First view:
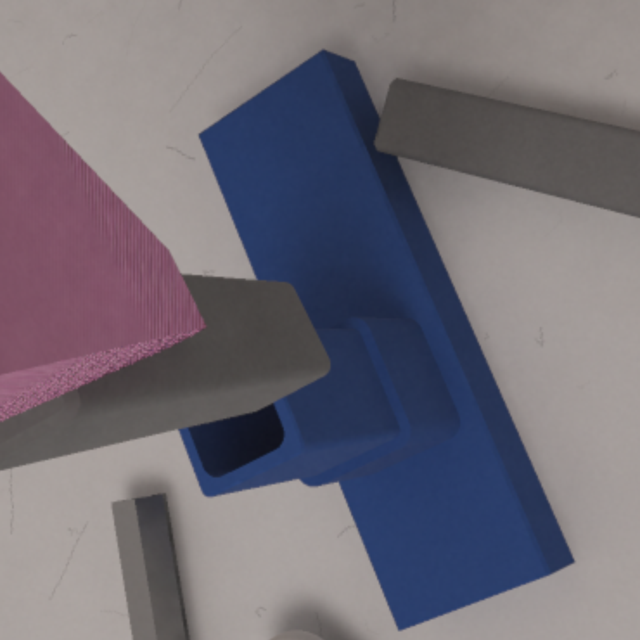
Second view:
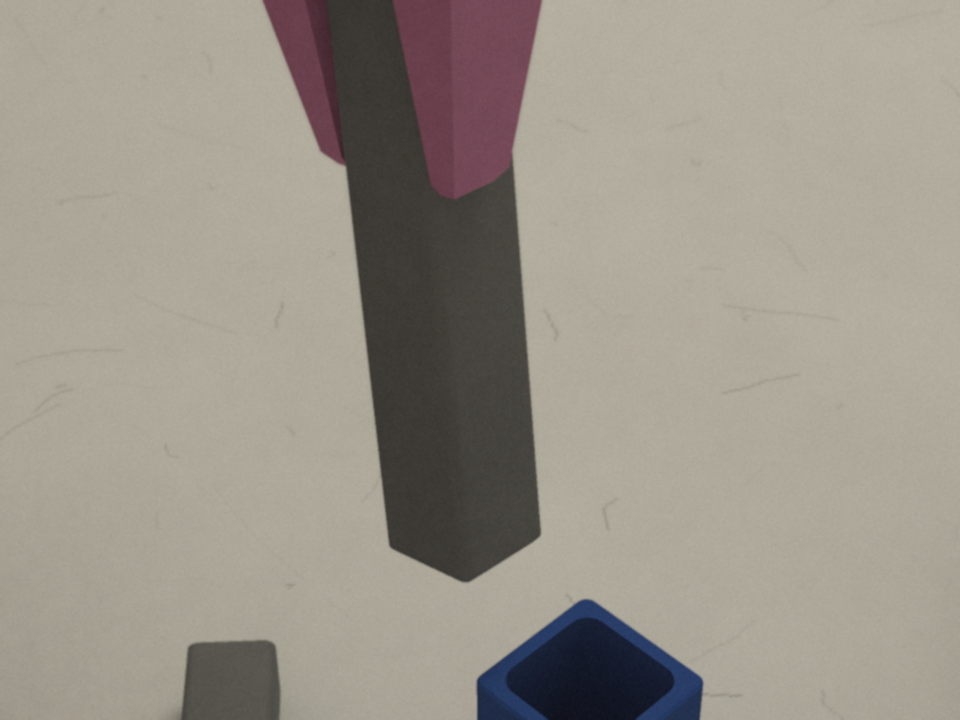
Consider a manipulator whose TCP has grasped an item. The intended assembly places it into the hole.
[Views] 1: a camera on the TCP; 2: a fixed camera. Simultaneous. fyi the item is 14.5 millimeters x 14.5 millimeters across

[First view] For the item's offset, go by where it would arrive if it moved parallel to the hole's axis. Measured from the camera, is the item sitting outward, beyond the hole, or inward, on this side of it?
Inward
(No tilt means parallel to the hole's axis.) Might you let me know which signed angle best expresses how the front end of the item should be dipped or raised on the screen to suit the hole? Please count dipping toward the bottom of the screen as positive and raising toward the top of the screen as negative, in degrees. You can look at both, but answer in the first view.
+2°
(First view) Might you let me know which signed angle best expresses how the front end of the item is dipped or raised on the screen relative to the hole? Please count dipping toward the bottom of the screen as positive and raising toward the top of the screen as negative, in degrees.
-2°
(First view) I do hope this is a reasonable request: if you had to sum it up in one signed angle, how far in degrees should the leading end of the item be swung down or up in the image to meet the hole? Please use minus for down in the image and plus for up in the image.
-2°
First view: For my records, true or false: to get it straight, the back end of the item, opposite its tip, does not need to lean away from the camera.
False
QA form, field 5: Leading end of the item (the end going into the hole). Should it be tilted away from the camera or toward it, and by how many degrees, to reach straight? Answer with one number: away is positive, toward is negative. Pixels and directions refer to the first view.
-14°
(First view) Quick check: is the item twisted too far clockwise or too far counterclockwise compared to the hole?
counterclockwise
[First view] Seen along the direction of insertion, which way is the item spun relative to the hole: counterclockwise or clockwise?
It's spun counterclockwise.
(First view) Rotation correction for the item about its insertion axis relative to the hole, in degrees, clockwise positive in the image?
+2
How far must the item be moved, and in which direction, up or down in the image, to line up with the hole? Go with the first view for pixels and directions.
9.6 mm down
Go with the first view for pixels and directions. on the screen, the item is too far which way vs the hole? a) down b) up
b
